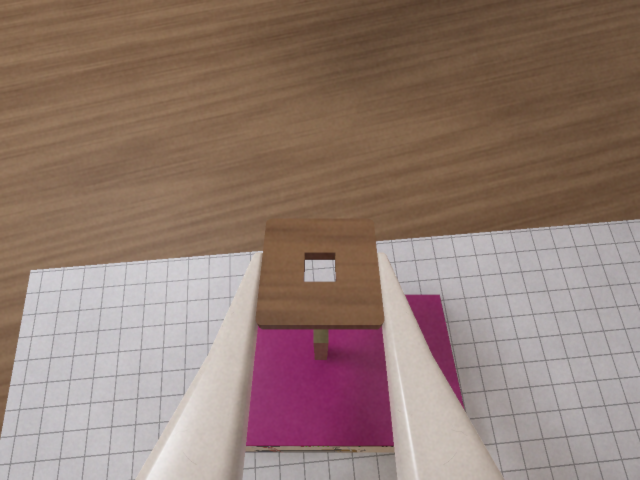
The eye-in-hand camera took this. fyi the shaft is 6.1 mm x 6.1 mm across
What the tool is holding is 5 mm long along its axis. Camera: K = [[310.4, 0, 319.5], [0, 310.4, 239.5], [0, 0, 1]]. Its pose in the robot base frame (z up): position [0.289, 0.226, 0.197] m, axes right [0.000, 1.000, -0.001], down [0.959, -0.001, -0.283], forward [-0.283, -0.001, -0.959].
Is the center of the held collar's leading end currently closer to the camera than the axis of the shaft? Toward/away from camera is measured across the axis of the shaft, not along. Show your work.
Leading end at x=319, y=273, shaft at x=320, y=335
Gap along the axis ≈ 34.0 mm
Pushed straight on, it lands at x=320, y=307
Its miss has a component of 27.5 px farther from the camera
Scale that way ≈ 2.35 px/mm
Offset = 27.5 / 2.35 = 11.7 mm
Answer: No
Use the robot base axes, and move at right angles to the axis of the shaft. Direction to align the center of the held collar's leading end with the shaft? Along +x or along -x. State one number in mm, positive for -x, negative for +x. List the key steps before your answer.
Move right ≈ 0.4 mm, along [0.00, 1.00, 0.00]
Move farther from the camera ≈ -11.7 mm, along [-0.96, 0.00, -0.26]
x: 0.4 × 0.0 + -11.7 × -0.96 = 11.2 mm
Answer: -11.2
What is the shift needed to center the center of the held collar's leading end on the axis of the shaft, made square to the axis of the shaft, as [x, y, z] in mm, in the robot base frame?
[11.3, 0.3, 3.1]
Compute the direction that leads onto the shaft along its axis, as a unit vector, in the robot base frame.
[0.26, 0.00, -0.96]
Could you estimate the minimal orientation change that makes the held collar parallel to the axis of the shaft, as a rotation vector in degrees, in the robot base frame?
[0, 0, 0]
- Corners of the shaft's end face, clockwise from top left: x=313, y=327, x=328, y=327, x=328, y=342, x=313, y=342
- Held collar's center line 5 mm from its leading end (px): x=319, y=266
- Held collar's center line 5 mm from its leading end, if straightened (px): x=319, y=266
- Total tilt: 0 degrees
